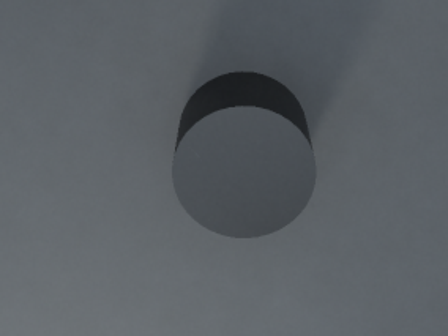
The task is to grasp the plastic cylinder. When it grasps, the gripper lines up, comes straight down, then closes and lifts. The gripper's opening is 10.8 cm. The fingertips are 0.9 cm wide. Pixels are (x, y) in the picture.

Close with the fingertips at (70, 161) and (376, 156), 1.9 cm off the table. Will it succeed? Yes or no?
Yes
